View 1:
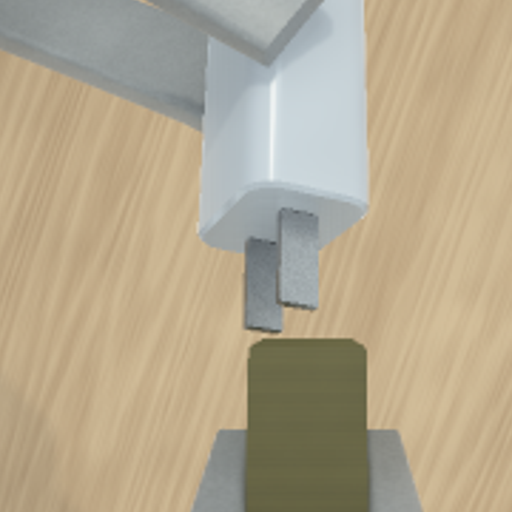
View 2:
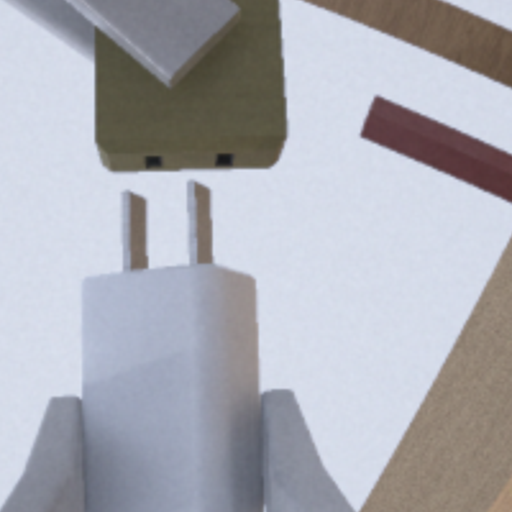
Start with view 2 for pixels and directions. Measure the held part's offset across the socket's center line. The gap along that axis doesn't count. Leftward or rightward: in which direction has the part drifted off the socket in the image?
Leftward
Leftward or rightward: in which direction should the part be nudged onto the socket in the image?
Rightward
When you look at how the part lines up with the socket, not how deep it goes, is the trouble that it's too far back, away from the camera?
No
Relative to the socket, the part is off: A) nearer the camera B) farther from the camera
A
